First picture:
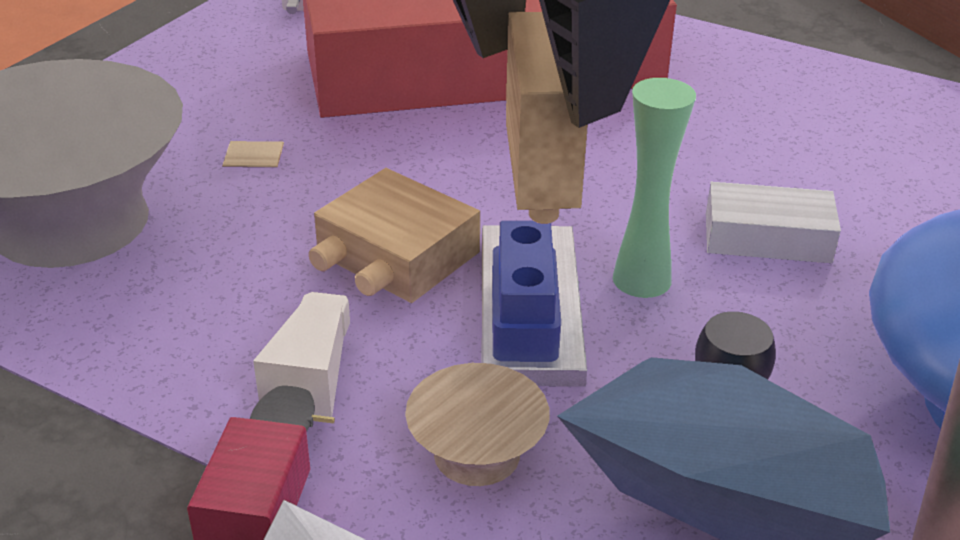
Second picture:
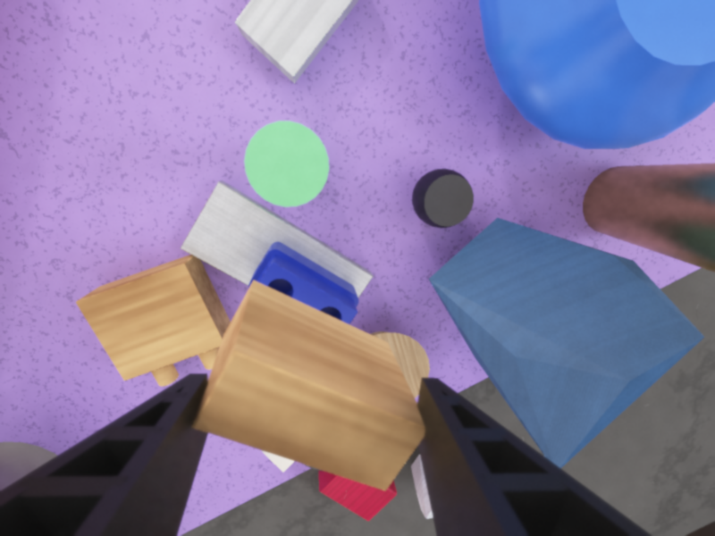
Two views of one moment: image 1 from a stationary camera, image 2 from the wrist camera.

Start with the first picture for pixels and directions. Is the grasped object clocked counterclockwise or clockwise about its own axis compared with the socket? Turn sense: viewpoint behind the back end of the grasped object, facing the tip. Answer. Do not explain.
counterclockwise
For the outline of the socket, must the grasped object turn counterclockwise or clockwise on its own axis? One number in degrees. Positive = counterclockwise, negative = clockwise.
-3
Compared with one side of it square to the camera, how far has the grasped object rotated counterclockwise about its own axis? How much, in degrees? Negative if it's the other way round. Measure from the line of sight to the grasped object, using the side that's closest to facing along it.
+7
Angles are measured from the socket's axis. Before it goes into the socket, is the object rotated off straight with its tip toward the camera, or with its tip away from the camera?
It's rotated with its tip away from the camera.
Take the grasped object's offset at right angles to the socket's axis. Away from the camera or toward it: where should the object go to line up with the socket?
Toward it
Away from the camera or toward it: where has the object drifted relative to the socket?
Away from it
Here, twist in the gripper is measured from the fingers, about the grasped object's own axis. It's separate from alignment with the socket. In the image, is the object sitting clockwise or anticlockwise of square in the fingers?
clockwise
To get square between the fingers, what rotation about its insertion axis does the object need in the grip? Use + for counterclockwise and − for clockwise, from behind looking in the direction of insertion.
27°
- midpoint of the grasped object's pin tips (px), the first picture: [540, 194]
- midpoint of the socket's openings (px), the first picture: [527, 255]
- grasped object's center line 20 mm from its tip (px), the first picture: [543, 136]
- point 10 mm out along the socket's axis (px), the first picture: [528, 228]
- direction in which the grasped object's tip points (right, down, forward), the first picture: [-0.01, 0.76, 0.64]
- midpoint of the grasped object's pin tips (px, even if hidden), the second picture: [307, 321]
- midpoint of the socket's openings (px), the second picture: [305, 305]
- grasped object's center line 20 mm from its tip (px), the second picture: [311, 355]
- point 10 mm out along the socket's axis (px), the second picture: [305, 316]
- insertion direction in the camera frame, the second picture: [-0.13, -0.28, 0.95]
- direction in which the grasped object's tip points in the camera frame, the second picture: [-0.16, -0.31, 0.94]
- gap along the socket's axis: 21.5 mm
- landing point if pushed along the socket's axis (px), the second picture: [307, 297]
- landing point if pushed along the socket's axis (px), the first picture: [537, 253]
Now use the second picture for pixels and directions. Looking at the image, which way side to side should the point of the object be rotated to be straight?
Right
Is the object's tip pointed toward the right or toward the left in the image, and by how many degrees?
Toward the left, 2°
